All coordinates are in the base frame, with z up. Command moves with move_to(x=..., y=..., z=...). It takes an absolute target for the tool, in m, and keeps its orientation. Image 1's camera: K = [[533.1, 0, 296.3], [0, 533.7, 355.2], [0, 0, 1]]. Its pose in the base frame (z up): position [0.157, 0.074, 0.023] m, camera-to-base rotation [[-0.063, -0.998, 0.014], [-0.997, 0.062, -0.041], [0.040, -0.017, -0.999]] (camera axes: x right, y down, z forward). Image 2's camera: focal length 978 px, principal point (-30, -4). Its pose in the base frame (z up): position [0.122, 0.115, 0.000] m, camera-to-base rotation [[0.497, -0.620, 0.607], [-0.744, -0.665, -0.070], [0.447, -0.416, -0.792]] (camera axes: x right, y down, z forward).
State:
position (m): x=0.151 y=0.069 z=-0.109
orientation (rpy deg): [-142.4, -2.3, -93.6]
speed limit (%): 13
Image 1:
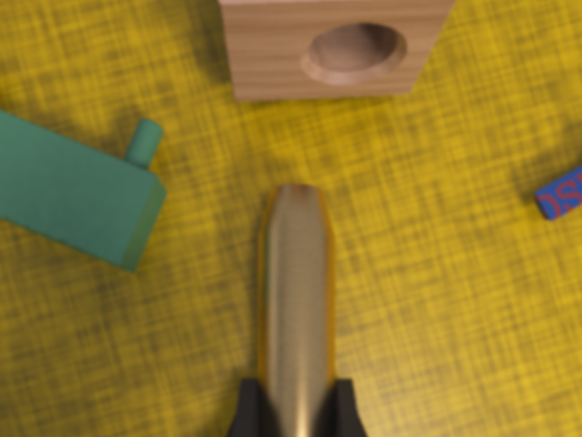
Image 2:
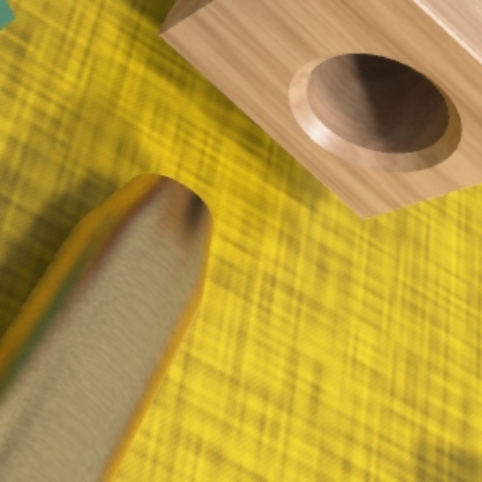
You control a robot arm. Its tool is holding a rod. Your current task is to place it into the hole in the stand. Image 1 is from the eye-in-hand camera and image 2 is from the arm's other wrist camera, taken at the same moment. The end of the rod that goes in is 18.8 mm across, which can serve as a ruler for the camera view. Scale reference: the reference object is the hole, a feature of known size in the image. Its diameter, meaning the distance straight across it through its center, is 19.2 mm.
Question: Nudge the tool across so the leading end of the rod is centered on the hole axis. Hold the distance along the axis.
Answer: move_to(x=0.151, y=0.056, z=-0.092)
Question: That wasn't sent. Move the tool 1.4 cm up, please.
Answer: move_to(x=0.151, y=0.069, z=-0.095)
